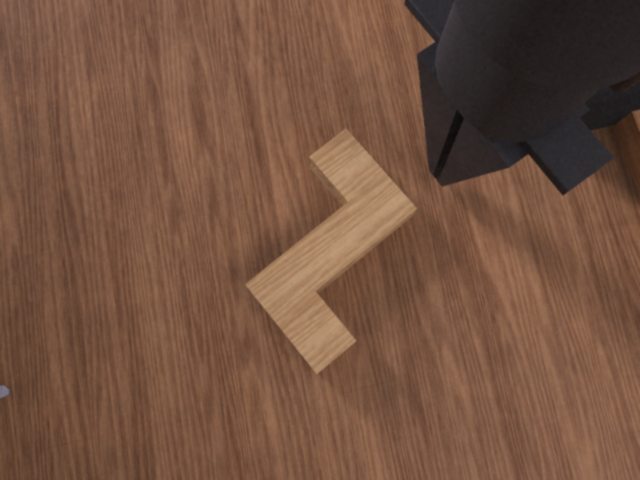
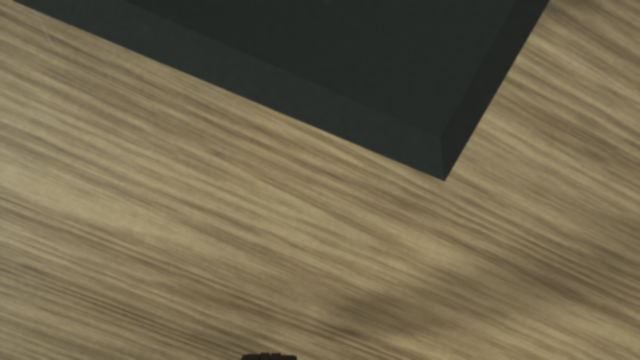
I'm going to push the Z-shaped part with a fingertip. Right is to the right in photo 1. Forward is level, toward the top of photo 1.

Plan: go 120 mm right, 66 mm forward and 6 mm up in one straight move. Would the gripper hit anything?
Yes
